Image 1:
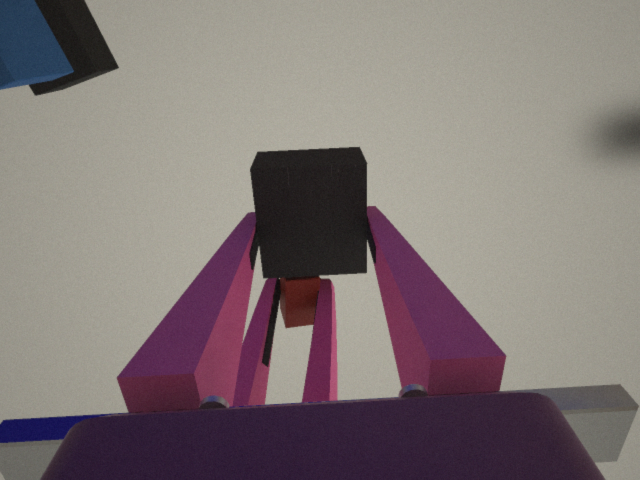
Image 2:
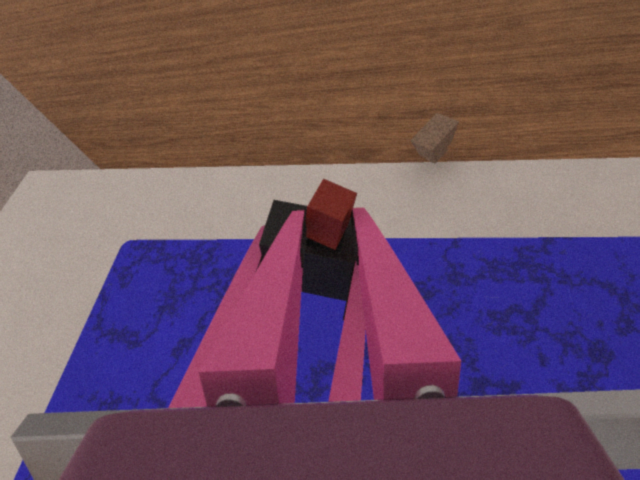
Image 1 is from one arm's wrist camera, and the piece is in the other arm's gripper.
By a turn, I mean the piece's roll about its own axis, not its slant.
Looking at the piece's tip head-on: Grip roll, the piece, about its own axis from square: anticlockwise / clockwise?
anticlockwise
